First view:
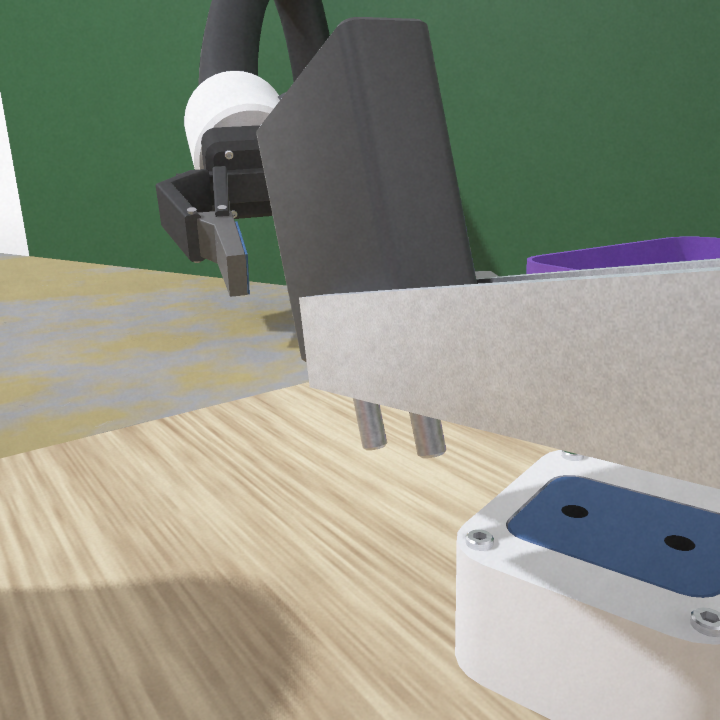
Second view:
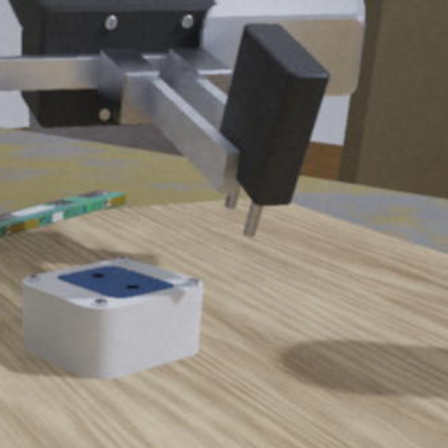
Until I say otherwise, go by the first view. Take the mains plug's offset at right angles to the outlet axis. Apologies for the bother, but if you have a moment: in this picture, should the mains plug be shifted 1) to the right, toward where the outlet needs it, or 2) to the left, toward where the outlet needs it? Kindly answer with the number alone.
1
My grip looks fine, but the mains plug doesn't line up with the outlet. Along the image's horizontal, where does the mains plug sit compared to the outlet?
To the left of it.
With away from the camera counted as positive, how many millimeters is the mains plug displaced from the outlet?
-21 mm
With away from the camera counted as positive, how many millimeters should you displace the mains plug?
21 mm
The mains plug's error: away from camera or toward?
Toward the camera.
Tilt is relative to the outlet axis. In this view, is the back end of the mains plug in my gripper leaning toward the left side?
Yes
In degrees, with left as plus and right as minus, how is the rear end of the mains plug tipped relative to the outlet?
+13°
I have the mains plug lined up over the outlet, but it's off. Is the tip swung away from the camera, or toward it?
Toward the camera.
